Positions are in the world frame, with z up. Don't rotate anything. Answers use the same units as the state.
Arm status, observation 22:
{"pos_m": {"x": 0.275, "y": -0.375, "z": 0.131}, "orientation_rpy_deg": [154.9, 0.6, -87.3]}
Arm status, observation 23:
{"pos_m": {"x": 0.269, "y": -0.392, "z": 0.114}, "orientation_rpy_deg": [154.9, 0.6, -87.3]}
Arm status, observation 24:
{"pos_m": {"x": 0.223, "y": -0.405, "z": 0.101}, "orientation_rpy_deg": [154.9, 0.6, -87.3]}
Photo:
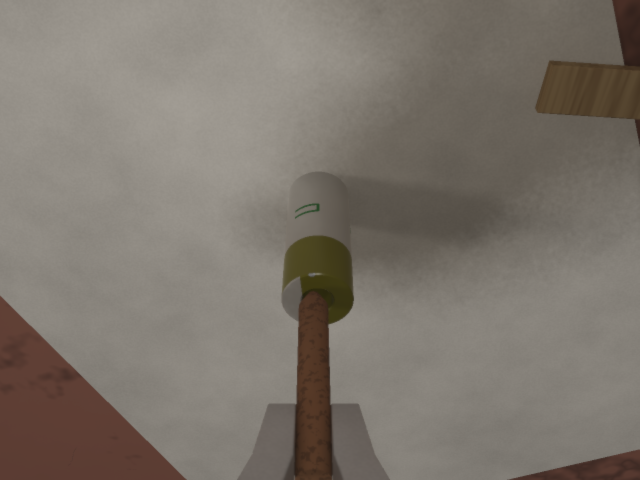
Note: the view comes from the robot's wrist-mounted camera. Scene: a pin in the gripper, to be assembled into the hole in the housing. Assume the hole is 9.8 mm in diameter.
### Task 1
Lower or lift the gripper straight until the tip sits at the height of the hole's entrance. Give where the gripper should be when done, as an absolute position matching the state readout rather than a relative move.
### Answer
{"x": 0.223, "y": -0.405, "z": 0.101}

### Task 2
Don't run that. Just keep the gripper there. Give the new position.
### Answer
{"x": 0.223, "y": -0.405, "z": 0.101}

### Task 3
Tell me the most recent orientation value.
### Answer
[154.9, 0.6, -87.3]
